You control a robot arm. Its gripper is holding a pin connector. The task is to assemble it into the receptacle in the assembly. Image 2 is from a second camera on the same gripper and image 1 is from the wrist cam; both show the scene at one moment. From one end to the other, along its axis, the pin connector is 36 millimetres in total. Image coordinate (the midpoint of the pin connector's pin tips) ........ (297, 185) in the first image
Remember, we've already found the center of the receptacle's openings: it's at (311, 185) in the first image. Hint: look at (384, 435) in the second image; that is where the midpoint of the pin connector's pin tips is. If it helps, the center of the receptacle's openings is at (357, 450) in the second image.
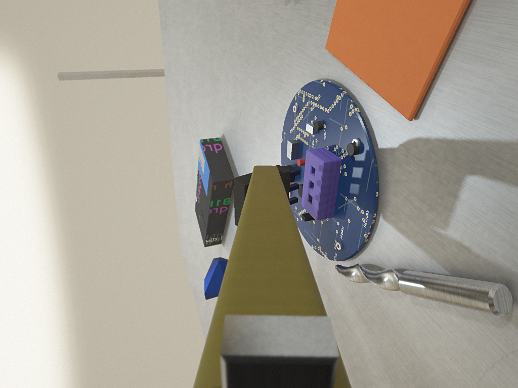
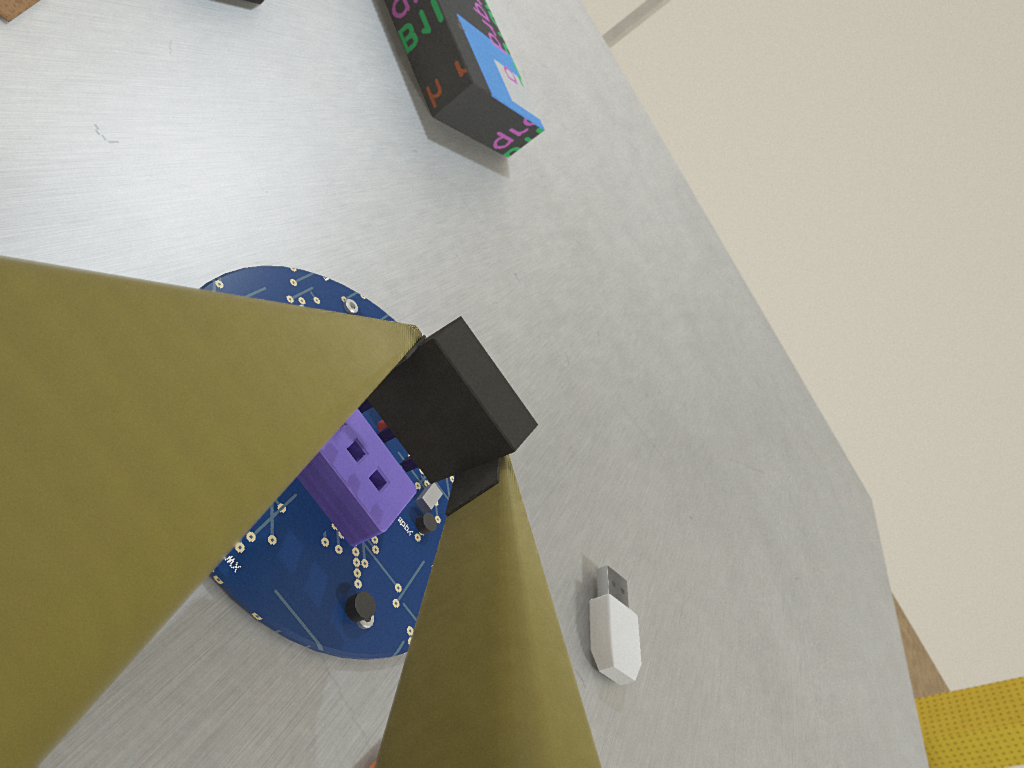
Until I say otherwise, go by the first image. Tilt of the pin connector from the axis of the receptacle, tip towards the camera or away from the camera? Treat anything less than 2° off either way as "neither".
Away
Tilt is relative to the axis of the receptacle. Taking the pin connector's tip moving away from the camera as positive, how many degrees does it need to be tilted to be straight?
-13°
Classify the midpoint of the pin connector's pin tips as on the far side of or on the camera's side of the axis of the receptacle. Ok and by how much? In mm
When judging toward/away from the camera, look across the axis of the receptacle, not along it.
Far side, 1.1 mm
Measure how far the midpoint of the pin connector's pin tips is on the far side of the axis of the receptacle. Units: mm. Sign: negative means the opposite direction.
1.1
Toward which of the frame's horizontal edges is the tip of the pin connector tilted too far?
Toward the top edge
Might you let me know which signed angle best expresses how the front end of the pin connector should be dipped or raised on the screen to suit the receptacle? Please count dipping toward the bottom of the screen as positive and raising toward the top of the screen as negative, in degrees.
+8°
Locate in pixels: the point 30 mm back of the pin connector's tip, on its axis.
(249, 202)
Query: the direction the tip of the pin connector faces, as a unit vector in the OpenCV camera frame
[0.81, -0.27, 0.53]
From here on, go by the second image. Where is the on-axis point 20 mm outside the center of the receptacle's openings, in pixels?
(422, 413)
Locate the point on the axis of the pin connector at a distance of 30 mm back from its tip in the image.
(469, 392)
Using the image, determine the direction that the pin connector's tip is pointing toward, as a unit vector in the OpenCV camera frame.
[-0.65, 0.32, 0.69]
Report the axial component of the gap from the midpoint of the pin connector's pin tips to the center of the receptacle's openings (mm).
7.2 mm
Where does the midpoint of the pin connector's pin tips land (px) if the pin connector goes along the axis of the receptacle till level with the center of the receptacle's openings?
(361, 448)
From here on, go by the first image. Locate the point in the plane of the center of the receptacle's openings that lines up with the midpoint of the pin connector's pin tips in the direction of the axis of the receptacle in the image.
(309, 183)
